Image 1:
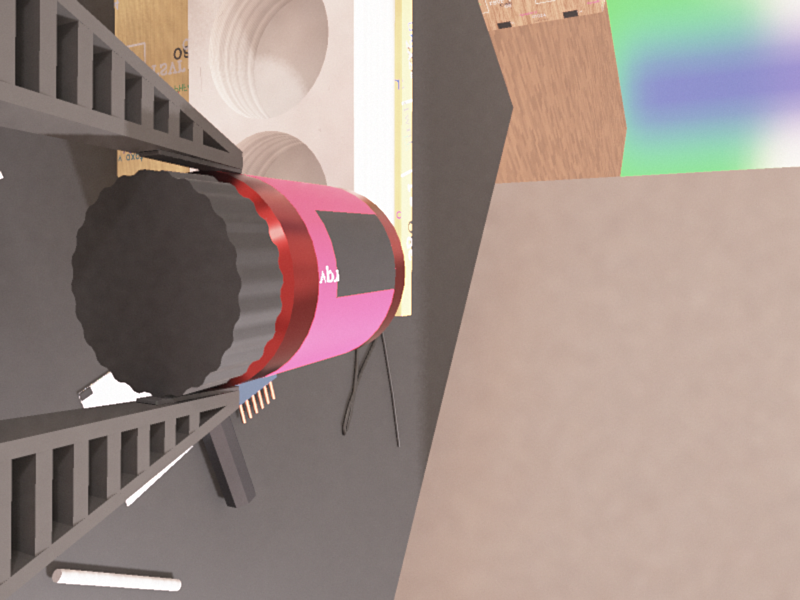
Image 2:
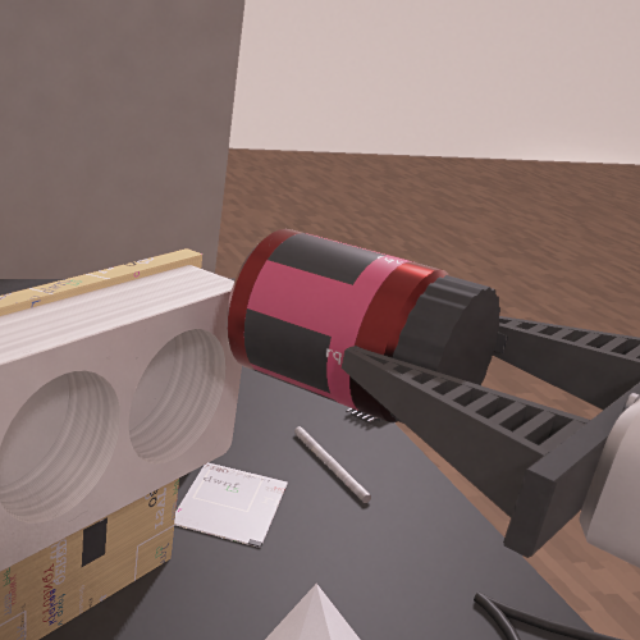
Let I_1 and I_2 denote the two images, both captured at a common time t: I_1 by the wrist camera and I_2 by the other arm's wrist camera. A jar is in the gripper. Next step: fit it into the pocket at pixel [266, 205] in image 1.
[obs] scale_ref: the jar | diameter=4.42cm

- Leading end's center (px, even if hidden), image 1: (334, 270)
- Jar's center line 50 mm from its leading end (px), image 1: (207, 280)
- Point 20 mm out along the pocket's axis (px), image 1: (222, 199)
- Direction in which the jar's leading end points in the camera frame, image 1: [0.43, -0.08, 0.90]
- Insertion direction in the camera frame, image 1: [0.45, -0.04, 0.89]
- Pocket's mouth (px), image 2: (179, 397)
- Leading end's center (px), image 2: (265, 298)
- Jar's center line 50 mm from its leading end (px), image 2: (414, 346)
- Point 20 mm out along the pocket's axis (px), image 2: (228, 421)
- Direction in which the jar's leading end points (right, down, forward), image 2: [-0.77, -0.31, 0.56]
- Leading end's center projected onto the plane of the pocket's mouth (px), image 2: (230, 285)
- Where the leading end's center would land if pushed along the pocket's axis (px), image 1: (360, 270)

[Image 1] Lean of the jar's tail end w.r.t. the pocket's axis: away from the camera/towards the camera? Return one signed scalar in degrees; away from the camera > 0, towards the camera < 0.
-1

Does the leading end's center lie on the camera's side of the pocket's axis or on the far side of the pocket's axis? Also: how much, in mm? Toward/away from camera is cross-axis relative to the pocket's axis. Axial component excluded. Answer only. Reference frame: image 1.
Camera's side, 35.1 mm

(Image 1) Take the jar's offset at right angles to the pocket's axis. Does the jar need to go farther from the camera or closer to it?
Farther from the camera, by 35.1 mm.

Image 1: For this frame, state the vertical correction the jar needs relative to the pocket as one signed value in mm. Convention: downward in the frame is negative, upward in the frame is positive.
+17.2 mm

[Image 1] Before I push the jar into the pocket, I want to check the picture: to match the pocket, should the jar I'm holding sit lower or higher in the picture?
higher

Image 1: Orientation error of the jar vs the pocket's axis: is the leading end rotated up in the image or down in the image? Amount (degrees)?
Up, 2°

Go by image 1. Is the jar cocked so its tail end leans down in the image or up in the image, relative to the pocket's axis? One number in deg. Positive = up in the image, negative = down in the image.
-2
